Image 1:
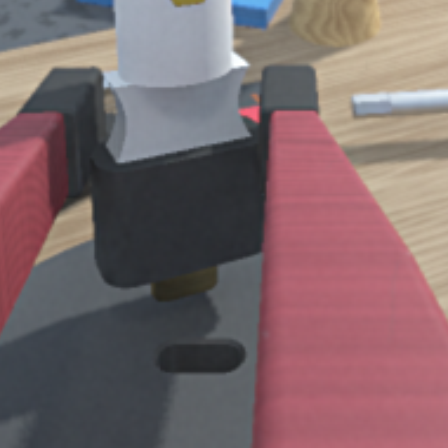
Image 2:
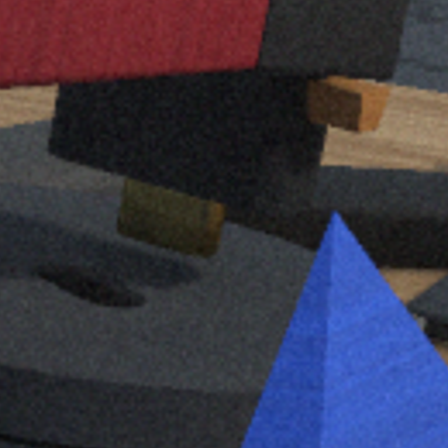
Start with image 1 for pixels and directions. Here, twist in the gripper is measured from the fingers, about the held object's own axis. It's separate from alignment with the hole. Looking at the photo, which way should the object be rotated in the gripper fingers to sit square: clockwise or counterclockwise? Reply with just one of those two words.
clockwise
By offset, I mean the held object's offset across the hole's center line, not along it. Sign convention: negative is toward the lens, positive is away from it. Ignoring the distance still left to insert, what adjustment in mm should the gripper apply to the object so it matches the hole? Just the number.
-13.7
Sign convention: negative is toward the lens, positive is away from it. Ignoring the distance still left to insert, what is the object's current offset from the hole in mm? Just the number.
13.7
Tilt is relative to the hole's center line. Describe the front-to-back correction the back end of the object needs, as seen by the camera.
Leaning toward the camera
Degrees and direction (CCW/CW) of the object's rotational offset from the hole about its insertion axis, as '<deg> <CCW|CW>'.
25.7 CCW
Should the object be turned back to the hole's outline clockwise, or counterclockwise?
clockwise
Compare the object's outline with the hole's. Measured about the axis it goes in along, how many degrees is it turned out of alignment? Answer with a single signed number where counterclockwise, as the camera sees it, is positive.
+25.7 degrees
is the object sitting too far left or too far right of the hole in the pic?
too far left
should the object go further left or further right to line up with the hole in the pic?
further right
